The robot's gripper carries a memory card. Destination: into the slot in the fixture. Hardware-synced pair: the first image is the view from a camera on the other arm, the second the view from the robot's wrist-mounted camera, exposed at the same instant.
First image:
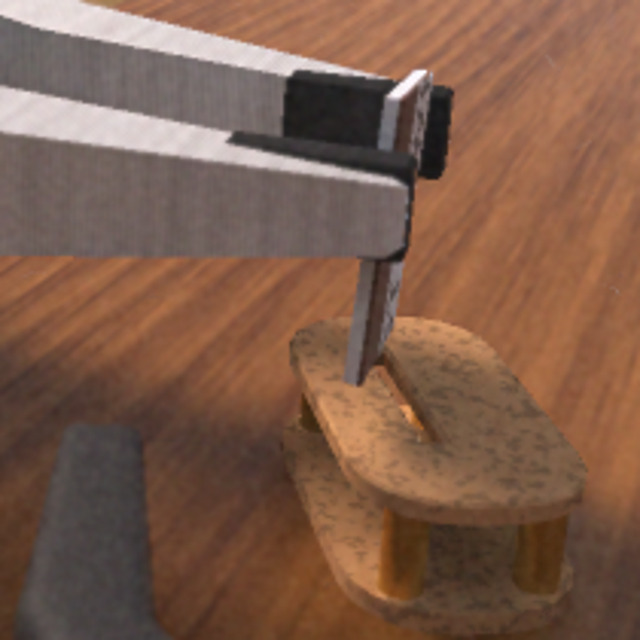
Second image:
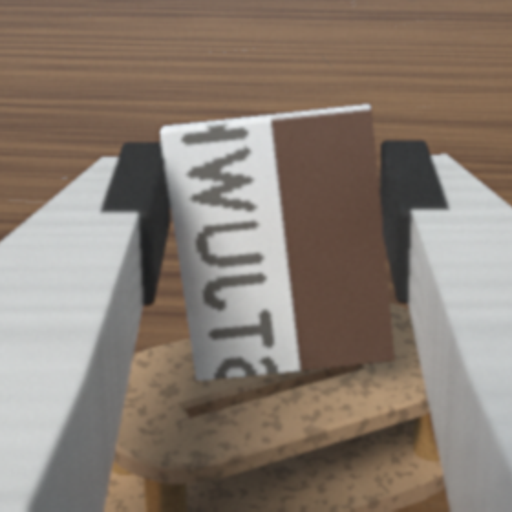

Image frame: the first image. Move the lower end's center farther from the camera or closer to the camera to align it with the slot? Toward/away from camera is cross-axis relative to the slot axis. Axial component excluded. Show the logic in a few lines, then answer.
The first image: lower end at (369, 354), slot at (403, 391)
The second image: lower end at (295, 367), slot at (277, 384)
Let g be the gap along the axis, d the offset away from the first image's camera, and s the offset to the right in the first image
s ≈ -4.3 mm
In the first image it looks 3.8 mm out along the axis: 0.91 g + 0.42 d + 0.01 s = 3.8
In the second image it looks 2.2 mm across the axis (right is positive): -0.99 d - 0.12 s = 2.2
Solving: g = 5.0 mm, d = -1.7 mm
Final answer: Farther

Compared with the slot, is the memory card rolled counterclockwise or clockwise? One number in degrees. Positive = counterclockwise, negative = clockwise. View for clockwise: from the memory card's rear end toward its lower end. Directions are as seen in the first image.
-25

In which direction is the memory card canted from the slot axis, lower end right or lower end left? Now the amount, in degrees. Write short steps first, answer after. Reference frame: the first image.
Lower end at (369, 354)
30 mm back along its center line: (408, 100)
If it were straight, that would be at (392, 104)
The difference has a component of 15.5 px right
At about 9.14 px/mm, that's 15.5 / 9.14 = 1.7 mm
Its rear end leans asin(1.7 / 30) = 3° that way, so its lower end points left
Final answer: Left, 3°

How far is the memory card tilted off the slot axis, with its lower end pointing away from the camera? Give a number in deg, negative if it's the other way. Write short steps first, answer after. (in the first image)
Lower end at (369, 354)
30 mm back along its center line: (408, 100)
If it were straight, that would be at (392, 104)
The difference has a component of 6.7 px farther from the camera
At about 2.28 px/mm, that's 6.7 / 2.28 = 2.9 mm
Its rear end leans asin(2.9 / 30) = 6° that way, so its lower end points closer to the camera
Final answer: -6
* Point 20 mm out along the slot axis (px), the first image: (419, 231)
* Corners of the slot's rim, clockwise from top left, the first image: (366, 348), (385, 348), (446, 441), (424, 441)
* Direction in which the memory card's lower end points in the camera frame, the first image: [-0.11, 0.97, 0.19]
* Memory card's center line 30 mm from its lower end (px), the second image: (267, 133)
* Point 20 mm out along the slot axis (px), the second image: (276, 240)
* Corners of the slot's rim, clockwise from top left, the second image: (183, 404), (357, 356), (366, 365), (190, 415)
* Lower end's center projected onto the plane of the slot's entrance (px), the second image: (295, 403)
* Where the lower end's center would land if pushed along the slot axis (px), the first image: (366, 393)
